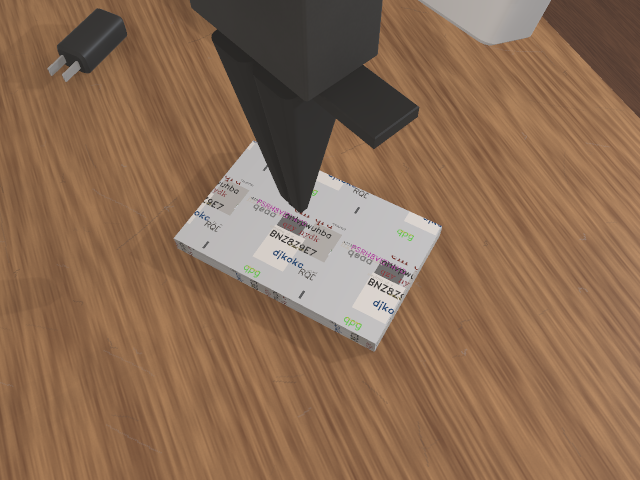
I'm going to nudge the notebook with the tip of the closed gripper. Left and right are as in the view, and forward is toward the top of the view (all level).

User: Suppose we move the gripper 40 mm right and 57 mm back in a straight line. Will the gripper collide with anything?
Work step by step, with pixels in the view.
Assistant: Path of the gripper's tip: [294, 202] to [375, 301]
Height above the table: 52 mm to 52 mm
Nothing is in the way.
Answer: No
